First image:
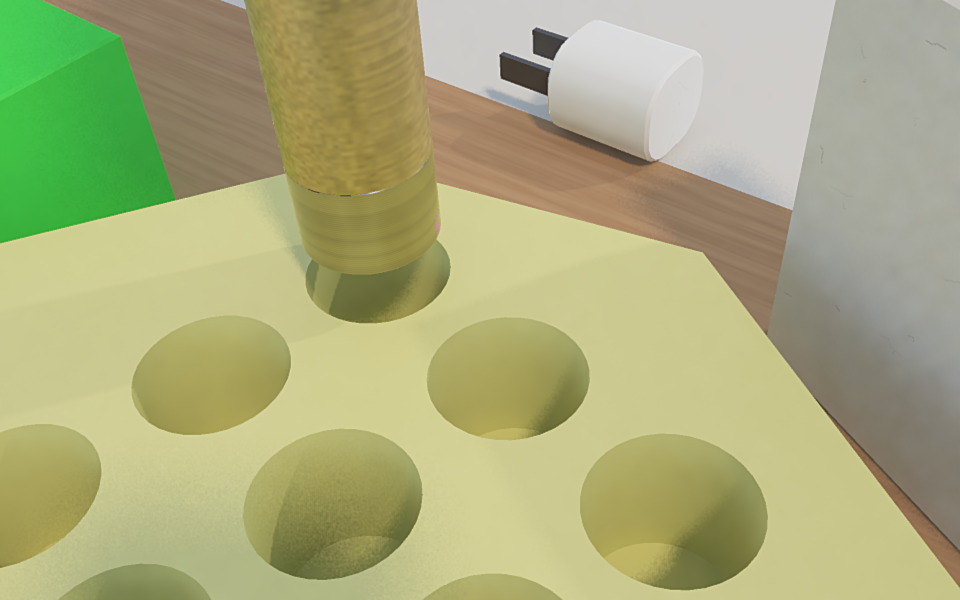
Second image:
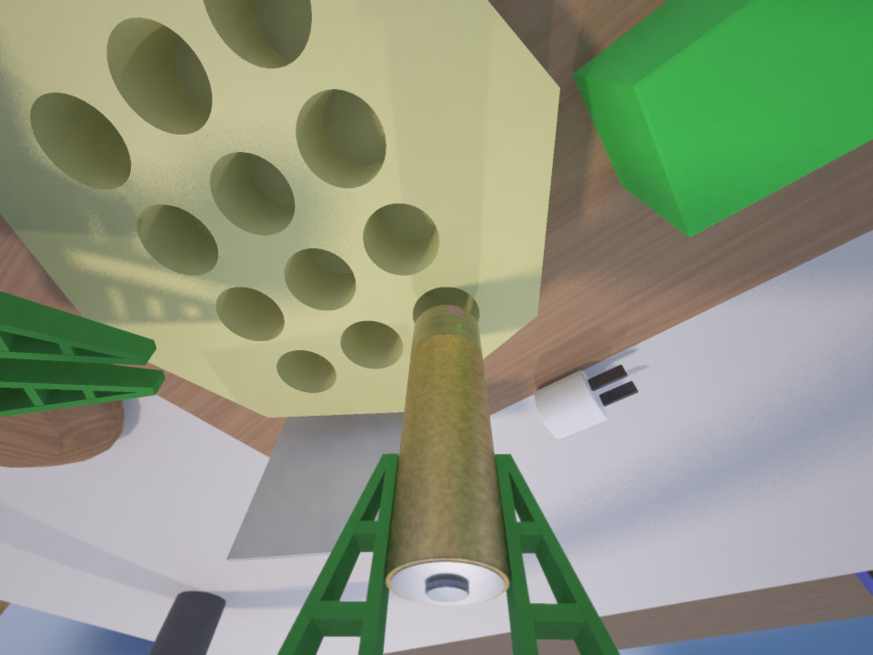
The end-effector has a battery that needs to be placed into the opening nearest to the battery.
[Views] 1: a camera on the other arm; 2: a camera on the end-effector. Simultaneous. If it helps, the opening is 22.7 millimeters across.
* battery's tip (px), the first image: (371, 228)
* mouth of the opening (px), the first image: (378, 271)
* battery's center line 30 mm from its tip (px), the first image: (340, 51)
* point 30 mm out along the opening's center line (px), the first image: (349, 108)
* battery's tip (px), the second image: (446, 331)
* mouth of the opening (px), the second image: (446, 315)
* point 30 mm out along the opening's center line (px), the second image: (446, 378)
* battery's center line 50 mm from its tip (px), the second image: (446, 475)
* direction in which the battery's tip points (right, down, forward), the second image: [0.02, -0.60, 0.80]
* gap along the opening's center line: 9 mm
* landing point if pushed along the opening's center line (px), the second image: (446, 316)
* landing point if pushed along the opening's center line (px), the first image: (378, 271)

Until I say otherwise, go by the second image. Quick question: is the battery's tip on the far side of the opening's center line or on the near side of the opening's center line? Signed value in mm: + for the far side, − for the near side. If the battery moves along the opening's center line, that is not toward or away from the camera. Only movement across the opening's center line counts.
0
